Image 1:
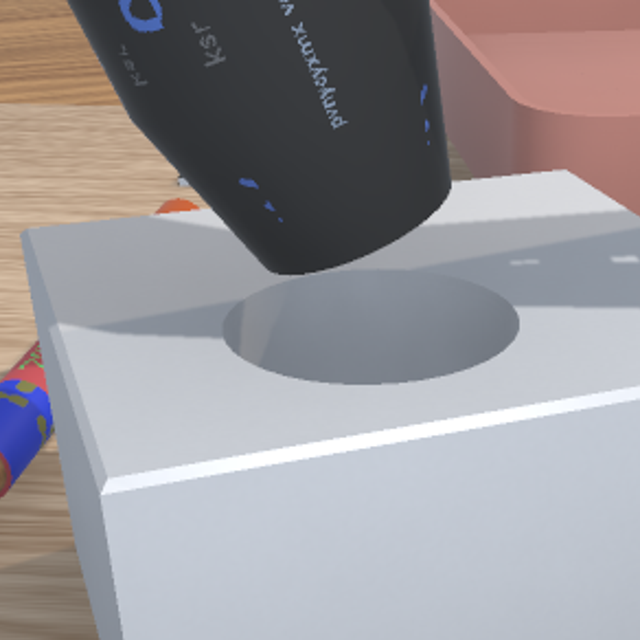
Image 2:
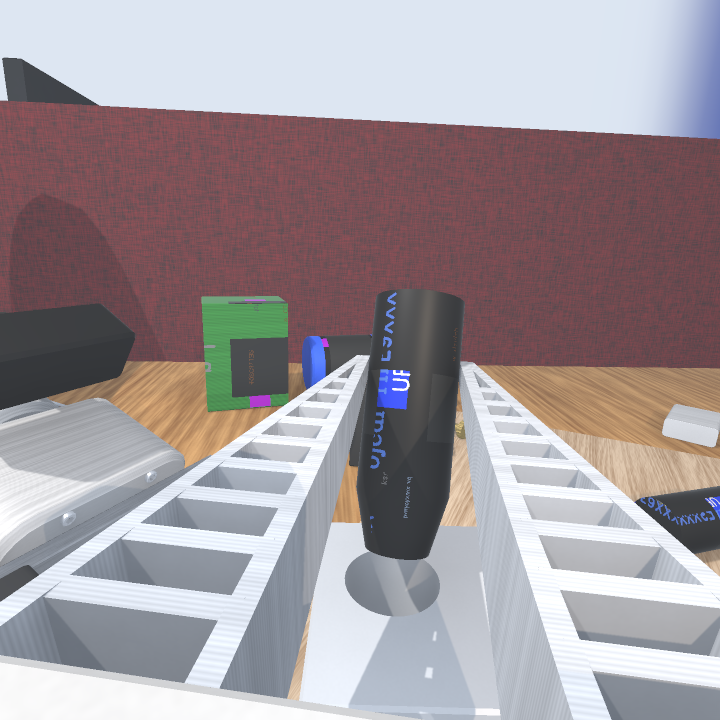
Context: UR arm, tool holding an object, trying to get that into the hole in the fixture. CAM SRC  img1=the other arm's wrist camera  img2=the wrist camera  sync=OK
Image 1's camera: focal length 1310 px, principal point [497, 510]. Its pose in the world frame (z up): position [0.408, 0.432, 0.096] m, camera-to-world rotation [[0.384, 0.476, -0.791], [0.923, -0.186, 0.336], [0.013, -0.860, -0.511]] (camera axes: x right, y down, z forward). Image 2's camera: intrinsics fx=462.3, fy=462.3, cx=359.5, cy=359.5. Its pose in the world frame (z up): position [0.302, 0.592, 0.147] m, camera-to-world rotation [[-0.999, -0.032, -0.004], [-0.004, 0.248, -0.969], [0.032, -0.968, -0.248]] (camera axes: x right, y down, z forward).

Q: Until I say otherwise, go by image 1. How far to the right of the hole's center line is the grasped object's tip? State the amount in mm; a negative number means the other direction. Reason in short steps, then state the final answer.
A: Lower end at [356, 220], hole at [372, 321]
Gap along the axis ≈ 10.2 mm
Pushed straight in, it lands at [360, 318]
Its miss has a component of 11.5 px to the left
Scale that way ≈ 9.92 px/mm
Offset = 11.5 / 9.92 = 1.2 mm
Final answer: -1.2
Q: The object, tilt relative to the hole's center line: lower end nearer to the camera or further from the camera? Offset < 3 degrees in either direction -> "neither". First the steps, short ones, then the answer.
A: If it were straight, the object would be seen about 72° from end-on
It's seen about 71° from end-on
Its back end leans 72 - 71 = 1° nearer to the camera, so its lower end points further from the camera
Final answer: neither
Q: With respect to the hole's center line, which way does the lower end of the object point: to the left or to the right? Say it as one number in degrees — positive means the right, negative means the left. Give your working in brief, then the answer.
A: Lower end at [356, 220]
10 mm back along its center line: [312, 125]
If it were straight, that would be at [351, 116]
The difference has a component of 39.5 px to the left
At about 10.77 px/mm, that's 39.5 / 10.77 = 3.7 mm
Its back end leans asin(3.7 / 10) = 22° that way, so its lower end points to the right
Final answer: 22
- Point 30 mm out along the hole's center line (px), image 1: [360, 7]
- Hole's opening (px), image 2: [392, 579]
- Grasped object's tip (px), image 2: [396, 549]
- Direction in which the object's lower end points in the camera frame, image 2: [-0.11, 0.99, -0.12]
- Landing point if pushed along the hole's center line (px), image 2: [395, 577]
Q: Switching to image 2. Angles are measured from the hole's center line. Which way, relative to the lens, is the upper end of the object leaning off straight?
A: Away from the lens
